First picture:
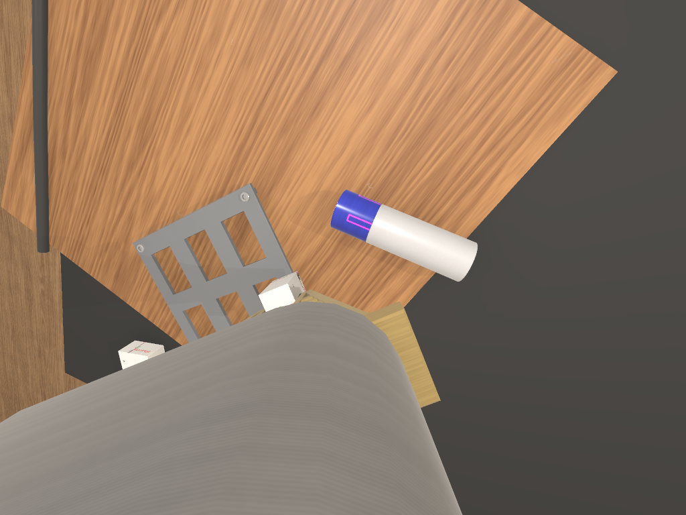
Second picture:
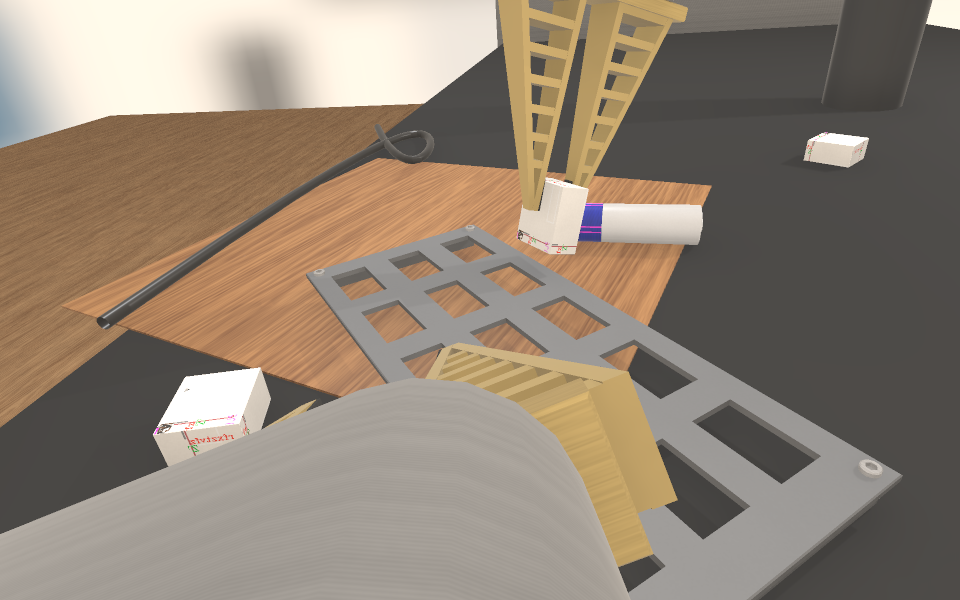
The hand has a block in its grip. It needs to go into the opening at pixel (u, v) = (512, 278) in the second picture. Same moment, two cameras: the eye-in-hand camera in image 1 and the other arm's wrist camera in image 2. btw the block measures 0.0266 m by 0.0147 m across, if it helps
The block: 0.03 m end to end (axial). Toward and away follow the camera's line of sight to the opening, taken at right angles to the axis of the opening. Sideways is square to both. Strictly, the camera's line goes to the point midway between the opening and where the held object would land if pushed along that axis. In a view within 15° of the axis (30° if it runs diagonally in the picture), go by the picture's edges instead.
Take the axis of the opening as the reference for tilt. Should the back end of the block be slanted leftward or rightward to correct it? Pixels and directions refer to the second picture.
It should be slanted leftward.
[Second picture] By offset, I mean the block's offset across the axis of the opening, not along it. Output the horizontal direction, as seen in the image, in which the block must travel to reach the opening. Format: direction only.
left
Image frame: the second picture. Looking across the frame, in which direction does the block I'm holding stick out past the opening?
To the right.
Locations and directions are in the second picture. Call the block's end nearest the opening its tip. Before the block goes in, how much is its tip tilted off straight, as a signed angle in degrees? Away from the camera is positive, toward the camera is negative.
-12°
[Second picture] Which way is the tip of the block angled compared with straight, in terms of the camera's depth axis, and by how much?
Toward the camera, 12°
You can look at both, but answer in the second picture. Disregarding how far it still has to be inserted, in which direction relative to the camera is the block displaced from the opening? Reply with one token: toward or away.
away
